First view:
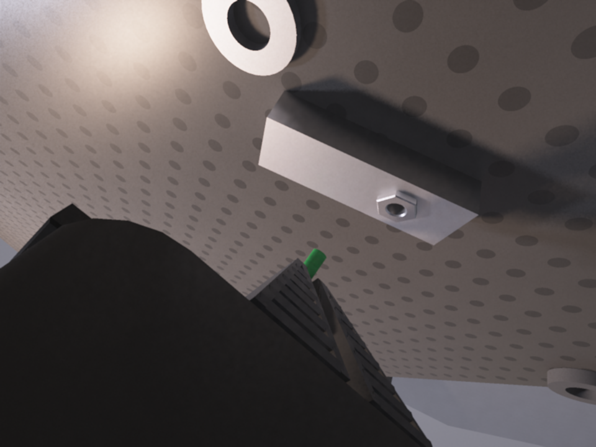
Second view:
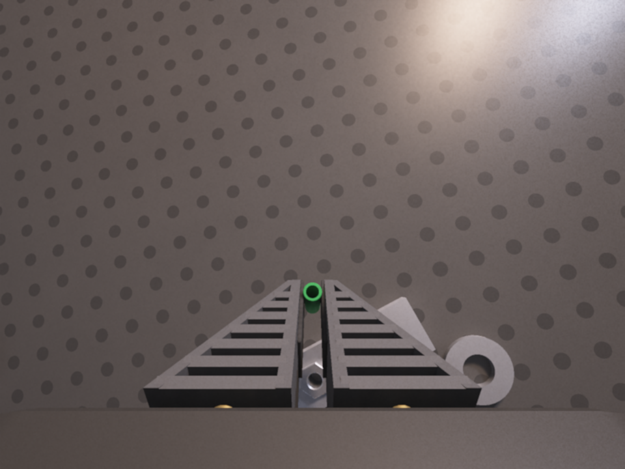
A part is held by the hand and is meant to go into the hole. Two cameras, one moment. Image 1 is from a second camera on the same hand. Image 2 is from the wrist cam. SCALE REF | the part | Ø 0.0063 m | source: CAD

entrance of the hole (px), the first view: [395, 210]
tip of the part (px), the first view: [319, 253]
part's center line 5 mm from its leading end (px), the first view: [313, 263]
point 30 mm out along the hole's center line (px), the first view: [376, 285]
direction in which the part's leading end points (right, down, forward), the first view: [0.56, -0.73, 0.38]
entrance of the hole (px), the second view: [314, 380]
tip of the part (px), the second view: [312, 306]
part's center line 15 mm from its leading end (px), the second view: [312, 299]
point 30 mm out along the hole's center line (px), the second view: [304, 403]
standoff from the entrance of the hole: 13.6 mm
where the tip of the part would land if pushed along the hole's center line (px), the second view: [316, 304]
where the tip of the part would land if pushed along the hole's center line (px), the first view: [330, 227]
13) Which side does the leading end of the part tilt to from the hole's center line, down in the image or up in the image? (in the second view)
down
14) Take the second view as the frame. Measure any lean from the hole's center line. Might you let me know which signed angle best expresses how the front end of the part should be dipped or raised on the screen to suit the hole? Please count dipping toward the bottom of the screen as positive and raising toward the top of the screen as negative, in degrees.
-12.0°
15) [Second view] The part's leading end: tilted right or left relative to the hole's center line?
left
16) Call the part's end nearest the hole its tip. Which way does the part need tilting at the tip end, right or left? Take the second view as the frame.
Right
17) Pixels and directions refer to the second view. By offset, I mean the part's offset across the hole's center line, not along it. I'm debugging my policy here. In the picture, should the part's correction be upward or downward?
Downward
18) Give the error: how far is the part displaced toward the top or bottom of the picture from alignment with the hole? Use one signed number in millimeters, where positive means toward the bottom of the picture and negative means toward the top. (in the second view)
-32.9 mm
